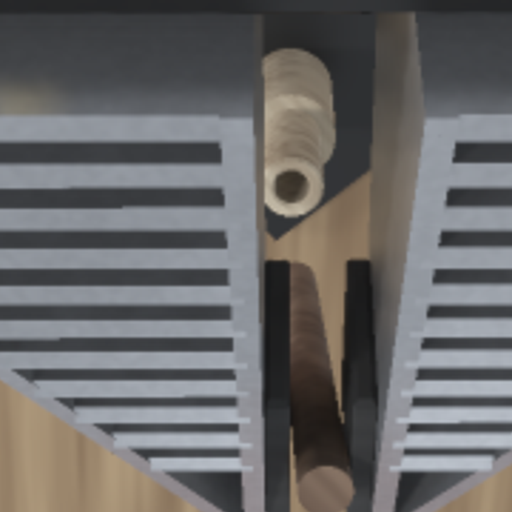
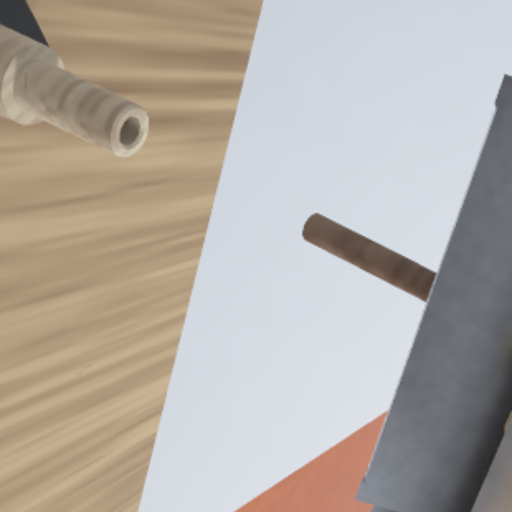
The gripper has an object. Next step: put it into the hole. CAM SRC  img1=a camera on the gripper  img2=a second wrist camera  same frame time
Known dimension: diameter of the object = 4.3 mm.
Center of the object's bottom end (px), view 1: (295, 281)
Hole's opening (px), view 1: (291, 188)
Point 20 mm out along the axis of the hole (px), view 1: (292, 260)
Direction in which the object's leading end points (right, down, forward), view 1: [-0.04, -0.36, 0.93]
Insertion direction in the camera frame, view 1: [-0.01, -0.50, 0.87]
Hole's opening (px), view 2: (132, 132)
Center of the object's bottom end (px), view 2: (312, 227)
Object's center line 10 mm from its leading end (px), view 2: (370, 256)
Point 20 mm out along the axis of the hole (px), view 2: (251, 189)
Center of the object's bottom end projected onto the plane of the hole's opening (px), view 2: (114, 132)
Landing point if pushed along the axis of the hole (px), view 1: (293, 160)

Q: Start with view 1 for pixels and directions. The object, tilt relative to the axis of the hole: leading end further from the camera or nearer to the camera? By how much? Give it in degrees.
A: 9° further

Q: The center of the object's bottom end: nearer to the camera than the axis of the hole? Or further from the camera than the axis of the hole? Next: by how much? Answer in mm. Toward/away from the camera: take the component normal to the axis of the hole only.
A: 4 mm nearer

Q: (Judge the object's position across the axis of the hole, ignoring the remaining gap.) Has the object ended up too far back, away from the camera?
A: No

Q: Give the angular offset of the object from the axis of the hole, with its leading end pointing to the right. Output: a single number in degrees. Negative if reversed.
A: -2
